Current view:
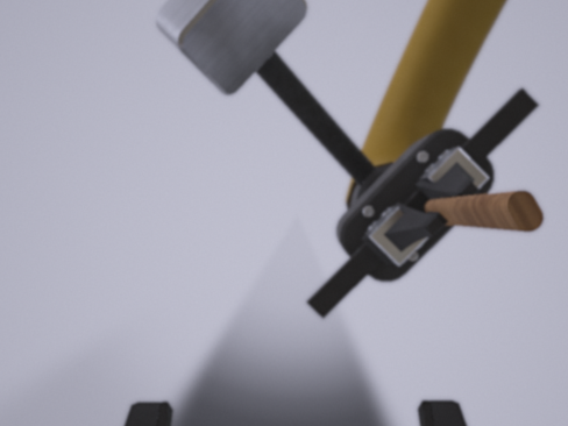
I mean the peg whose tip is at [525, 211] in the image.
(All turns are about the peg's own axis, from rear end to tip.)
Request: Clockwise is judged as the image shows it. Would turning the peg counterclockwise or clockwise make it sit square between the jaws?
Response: Counterclockwise
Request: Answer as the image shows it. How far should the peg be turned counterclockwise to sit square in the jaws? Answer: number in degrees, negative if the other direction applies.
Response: 14
